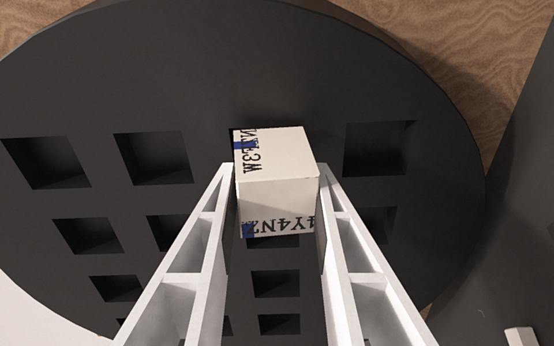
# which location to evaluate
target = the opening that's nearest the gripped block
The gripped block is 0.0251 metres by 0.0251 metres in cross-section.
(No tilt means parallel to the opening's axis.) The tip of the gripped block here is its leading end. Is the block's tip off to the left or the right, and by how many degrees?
The left, 7°
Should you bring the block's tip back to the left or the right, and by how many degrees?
The right, 7°
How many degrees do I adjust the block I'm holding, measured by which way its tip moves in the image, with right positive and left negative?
7°
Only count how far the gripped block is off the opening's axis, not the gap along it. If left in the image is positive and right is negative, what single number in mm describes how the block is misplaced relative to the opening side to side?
-1 mm
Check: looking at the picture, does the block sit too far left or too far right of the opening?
Too far right
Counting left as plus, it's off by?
-1 mm
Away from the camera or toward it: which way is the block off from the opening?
toward
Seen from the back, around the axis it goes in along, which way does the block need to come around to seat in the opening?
Counterclockwise
